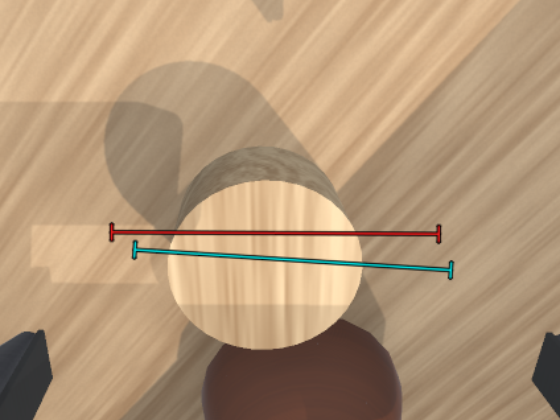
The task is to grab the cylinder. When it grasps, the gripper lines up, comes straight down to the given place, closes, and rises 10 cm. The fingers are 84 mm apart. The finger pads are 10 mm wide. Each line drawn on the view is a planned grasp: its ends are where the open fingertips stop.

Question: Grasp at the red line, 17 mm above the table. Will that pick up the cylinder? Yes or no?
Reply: Yes
